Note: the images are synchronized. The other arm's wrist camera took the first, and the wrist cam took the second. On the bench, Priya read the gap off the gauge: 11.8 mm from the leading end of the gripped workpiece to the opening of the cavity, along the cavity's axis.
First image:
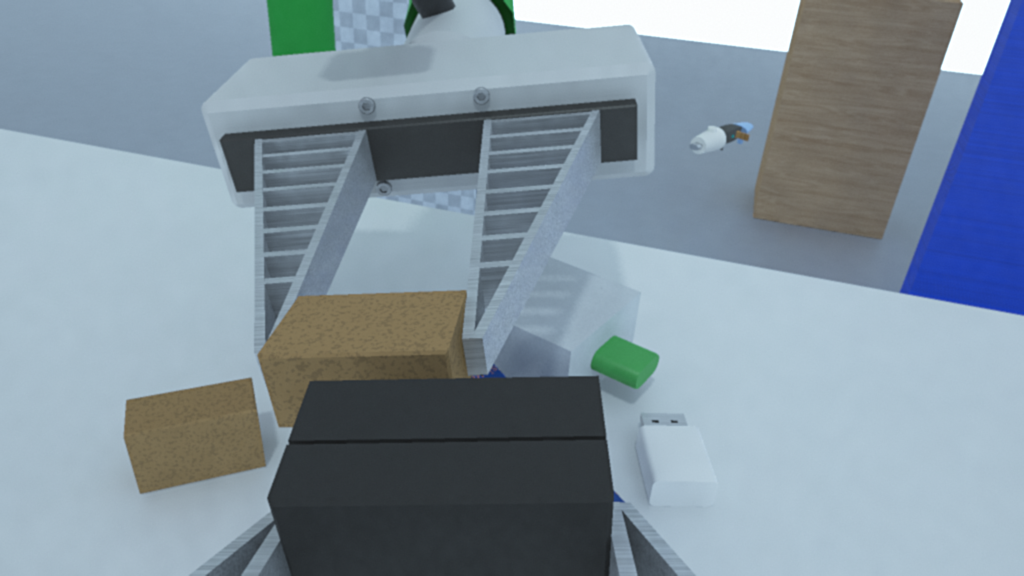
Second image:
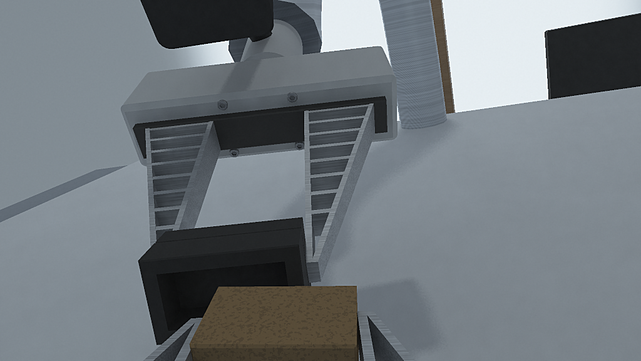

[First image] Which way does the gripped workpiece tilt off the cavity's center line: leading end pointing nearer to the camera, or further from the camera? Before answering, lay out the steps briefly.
Leading end at (358, 392)
20 mm back along its center line: (386, 332)
If it were straight, that would be at (377, 325)
The difference has a component of 5.3 px further from the camera
At about 3.98 px/mm, that's 5.3 / 3.98 = 1.3 mm
Its back end leans asin(1.3 / 20) = 4° that way, so its leading end points nearer to the camera
Answer: nearer

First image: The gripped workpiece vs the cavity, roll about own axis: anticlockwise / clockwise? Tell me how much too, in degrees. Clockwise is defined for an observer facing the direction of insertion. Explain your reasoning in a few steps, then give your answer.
Across its leading end, its midline runs from (269, 393) to (450, 390)
Matched to the cavity, that would run from (268, 389) to (451, 395)
So it's rolled about 3° clockwise
Answer: 3° clockwise

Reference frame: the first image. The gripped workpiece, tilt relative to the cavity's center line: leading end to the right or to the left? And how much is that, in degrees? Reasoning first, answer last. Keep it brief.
Leading end at (358, 392)
20 mm back along its center line: (386, 332)
If it were straight, that would be at (377, 325)
The difference has a component of 9.6 px to the right
At about 5.08 px/mm, that's 9.6 / 5.08 = 1.9 mm
Its back end leans asin(1.9 / 20) = 5° that way, so its leading end points to the left
Answer: 5° left

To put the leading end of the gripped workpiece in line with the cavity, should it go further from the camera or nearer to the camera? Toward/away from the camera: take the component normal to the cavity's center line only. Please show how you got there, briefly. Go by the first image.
The first image: leading end at (358, 392), cavity at (459, 438)
The second image: leading end at (289, 312), cavity at (225, 296)
Let g be the gap along the axis, d the offset away from the first image's camera, and s the offset to the right in the first image
s ≈ -18.1 mm
In the first image it looks 6.4 mm out along the axis: 0.71 g - 0.7 d - 0.07 s = 6.4
In the second image it looks -2.0 mm out along the axis: 0.5 g + 0.62 d + 0.6 s = -2.0
Solving: g = 11.9 mm, d = 4.7 mm
Answer: nearer
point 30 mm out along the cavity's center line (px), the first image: (470, 328)
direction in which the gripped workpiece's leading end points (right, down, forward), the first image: [-0.09, 0.47, -0.88]
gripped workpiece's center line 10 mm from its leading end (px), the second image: (283, 339)
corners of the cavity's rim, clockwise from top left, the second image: (156, 274), (284, 261), (292, 318), (168, 330)
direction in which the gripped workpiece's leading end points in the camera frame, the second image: [0.07, -0.33, 0.94]
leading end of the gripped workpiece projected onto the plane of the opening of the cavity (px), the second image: (292, 290)
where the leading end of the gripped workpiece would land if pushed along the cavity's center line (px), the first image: (345, 440)

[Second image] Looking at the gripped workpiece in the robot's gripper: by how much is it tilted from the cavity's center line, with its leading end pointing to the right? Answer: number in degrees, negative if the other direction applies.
2

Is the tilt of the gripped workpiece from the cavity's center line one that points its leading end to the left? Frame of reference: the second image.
no
